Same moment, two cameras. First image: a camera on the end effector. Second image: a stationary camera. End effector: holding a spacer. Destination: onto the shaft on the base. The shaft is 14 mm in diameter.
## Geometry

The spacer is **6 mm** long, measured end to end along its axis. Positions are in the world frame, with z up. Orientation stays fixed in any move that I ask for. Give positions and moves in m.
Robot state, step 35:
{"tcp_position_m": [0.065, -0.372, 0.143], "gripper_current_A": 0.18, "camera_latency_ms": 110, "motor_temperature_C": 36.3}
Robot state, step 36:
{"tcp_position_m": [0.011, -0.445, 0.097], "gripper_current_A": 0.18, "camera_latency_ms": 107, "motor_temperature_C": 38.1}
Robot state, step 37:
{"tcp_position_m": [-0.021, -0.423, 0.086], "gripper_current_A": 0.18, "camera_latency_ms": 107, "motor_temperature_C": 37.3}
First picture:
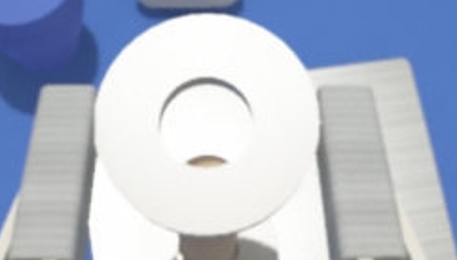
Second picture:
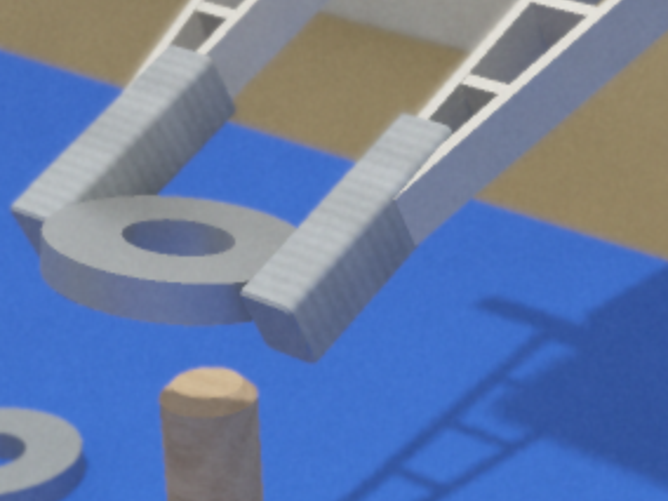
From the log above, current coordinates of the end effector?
[-0.021, -0.423, 0.086]

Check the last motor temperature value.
37.3 C

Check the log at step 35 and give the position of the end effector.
[0.065, -0.372, 0.143]

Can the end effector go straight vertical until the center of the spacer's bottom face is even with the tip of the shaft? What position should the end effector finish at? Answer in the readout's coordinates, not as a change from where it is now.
[-0.021, -0.423, 0.068]
